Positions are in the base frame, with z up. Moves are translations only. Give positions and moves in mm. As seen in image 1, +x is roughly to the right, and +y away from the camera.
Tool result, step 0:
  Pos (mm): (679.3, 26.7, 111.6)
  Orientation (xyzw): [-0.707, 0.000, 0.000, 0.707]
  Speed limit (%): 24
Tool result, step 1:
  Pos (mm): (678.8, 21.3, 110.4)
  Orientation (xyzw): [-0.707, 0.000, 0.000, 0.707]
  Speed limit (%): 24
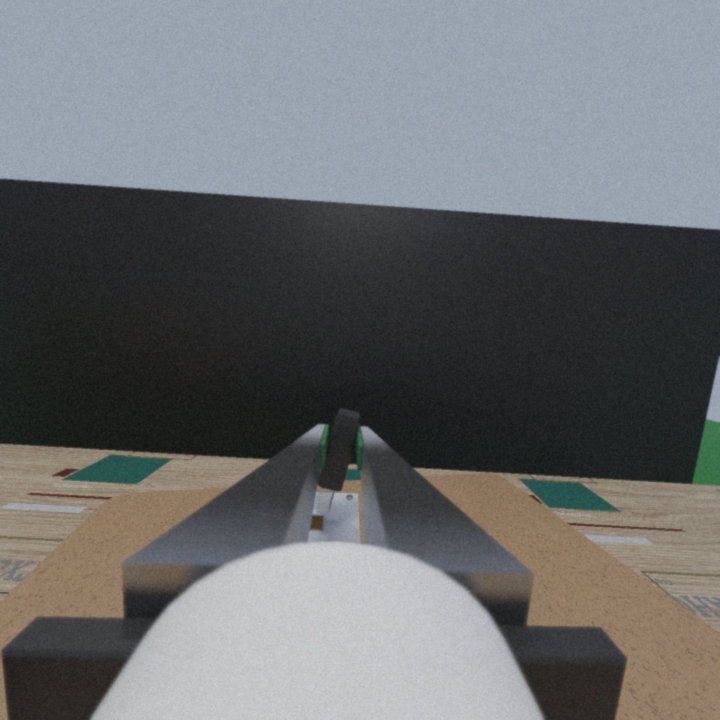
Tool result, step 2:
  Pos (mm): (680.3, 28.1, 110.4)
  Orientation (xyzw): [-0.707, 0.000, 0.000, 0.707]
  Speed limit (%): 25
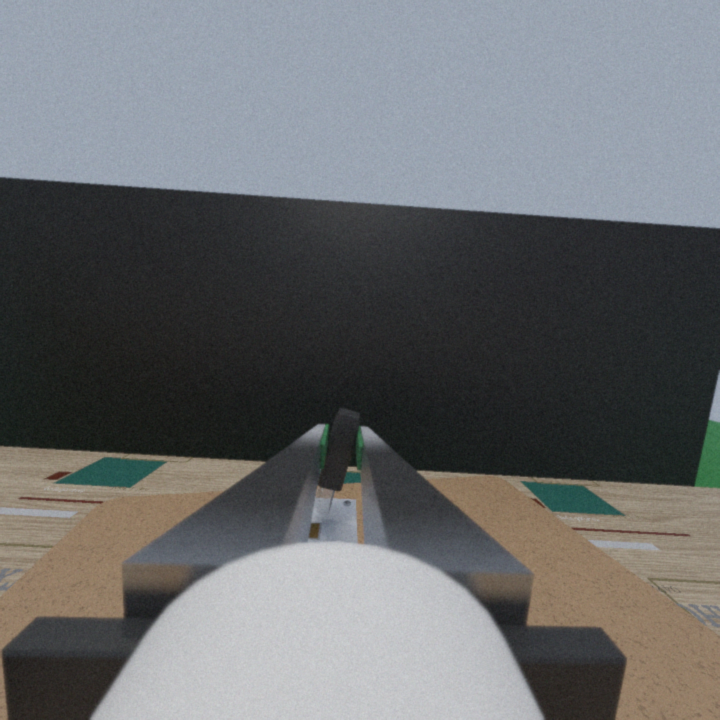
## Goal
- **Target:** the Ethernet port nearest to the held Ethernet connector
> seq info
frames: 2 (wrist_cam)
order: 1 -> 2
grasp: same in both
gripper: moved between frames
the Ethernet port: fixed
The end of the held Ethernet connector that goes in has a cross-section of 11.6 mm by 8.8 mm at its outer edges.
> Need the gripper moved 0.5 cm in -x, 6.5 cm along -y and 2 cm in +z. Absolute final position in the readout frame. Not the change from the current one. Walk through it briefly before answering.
Now at (680.3, 28.1, 110.4)
Move by (-5.0, -65.0, 20.0)
x: 680.3 - 5.0 = 675.3
y: 28.1 - 65.0 = -36.9
z: 110.4 + 20.0 = 130.4
=> (675.3, -36.9, 130.4)
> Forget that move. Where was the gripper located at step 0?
(679.3, 26.7, 111.6)
